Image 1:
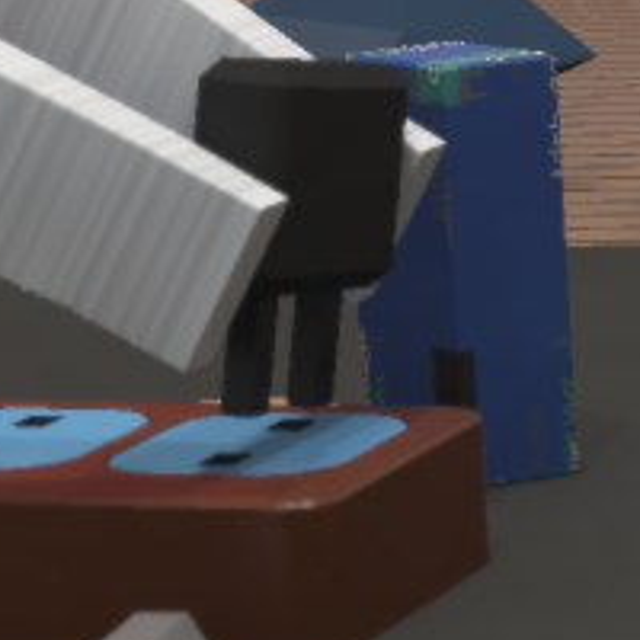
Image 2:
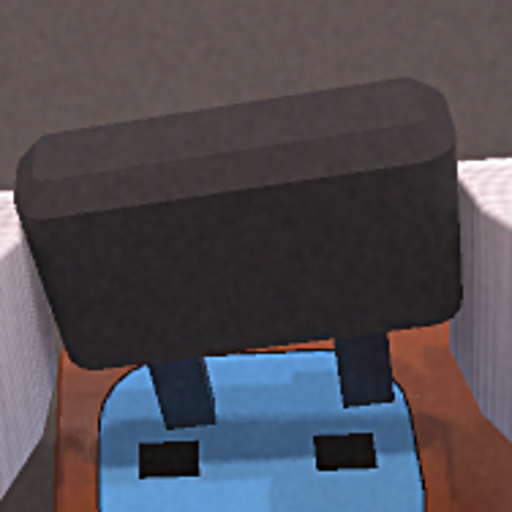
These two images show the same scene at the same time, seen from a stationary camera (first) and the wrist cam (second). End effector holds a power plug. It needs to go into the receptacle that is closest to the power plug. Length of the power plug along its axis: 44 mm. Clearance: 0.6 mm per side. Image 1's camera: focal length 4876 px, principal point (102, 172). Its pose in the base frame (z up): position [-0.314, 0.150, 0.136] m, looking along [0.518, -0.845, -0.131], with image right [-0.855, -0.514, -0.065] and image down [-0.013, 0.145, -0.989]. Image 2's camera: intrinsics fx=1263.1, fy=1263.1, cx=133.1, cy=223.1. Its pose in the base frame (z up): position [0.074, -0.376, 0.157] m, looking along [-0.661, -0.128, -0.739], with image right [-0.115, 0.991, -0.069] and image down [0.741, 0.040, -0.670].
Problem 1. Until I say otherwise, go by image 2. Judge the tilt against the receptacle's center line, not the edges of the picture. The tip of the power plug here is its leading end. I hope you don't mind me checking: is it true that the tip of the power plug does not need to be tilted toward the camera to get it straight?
Yes
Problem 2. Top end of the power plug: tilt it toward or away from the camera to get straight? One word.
toward
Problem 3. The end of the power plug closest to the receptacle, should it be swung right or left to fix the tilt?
It should be swung left.
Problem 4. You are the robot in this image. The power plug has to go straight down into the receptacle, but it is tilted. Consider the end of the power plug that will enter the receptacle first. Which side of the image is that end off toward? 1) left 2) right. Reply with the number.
2
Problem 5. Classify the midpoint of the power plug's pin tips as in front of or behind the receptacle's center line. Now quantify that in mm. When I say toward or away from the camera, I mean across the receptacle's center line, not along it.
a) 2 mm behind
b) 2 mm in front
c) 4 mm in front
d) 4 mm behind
d
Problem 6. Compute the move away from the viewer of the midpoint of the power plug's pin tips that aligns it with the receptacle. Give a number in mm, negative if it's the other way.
-4
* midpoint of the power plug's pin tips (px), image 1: (277, 410)
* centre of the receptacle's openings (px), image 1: (258, 442)
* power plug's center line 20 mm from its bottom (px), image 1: (291, 253)
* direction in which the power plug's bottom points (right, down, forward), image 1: [-0.09, 0.99, 0.05]
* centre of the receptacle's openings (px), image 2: (256, 455)
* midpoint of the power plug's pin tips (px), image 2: (278, 406)
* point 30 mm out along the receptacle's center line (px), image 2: (257, 306)
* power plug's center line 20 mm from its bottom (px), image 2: (256, 294)
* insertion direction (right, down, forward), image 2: [0.07, 0.67, 0.74]
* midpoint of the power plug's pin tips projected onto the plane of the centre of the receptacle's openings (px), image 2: (277, 427)
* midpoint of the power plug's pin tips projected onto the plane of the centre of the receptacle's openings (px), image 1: (279, 447)
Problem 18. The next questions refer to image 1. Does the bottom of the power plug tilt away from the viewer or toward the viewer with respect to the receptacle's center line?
toward
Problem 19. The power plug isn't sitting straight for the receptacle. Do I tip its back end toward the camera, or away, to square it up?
Toward
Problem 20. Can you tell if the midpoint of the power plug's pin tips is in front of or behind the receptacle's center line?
in front
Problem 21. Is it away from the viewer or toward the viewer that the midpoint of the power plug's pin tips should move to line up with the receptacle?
away
